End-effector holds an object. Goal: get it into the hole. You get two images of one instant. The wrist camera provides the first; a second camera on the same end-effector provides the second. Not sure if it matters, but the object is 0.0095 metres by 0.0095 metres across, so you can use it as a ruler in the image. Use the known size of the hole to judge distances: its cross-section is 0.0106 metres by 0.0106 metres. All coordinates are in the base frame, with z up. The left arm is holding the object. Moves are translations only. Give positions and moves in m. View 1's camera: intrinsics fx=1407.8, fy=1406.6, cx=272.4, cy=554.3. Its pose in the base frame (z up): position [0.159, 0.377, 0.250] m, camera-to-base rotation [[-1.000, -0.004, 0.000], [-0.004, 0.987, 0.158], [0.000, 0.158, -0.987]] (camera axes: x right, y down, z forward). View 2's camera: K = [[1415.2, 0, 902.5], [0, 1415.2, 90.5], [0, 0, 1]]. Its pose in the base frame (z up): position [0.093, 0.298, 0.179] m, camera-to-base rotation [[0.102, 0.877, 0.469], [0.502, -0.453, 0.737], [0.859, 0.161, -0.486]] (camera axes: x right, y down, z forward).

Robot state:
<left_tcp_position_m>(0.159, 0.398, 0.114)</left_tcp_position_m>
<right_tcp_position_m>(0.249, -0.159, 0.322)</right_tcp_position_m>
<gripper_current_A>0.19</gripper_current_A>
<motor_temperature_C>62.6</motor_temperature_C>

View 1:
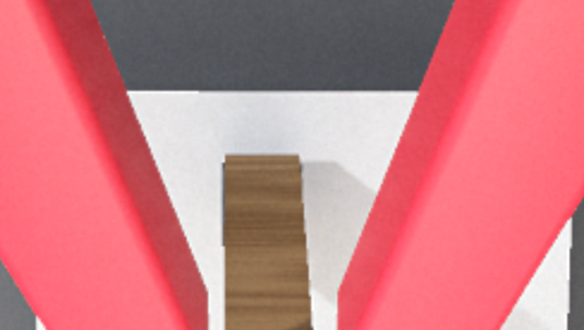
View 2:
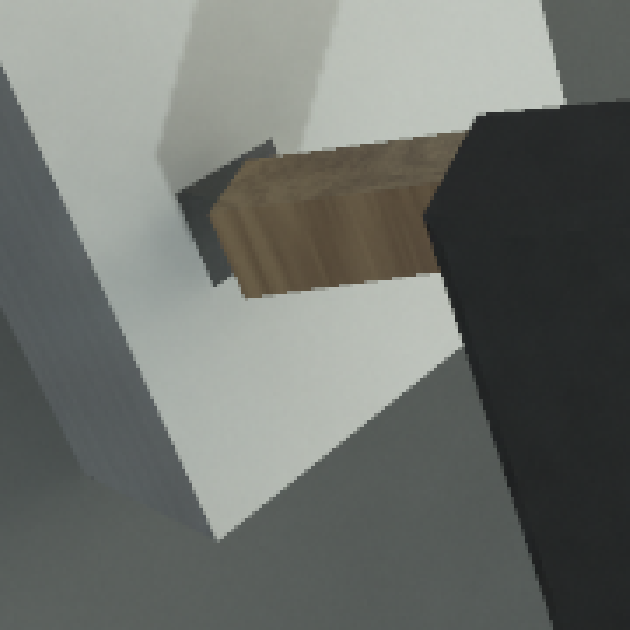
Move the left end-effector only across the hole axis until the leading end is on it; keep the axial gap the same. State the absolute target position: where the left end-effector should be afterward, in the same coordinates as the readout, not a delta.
(0.159, 0.400, 0.114)
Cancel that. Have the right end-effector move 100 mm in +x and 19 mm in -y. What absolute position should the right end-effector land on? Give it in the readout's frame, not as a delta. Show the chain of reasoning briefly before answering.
Now at (0.249, -0.159, 0.322)
Move by (0.100, -0.019, 0.000)
x: 0.249 + 0.100 = 0.349
y: -0.159 - 0.019 = -0.178
z: 0.322 + 0.000 = 0.322
So: (0.349, -0.178, 0.322)
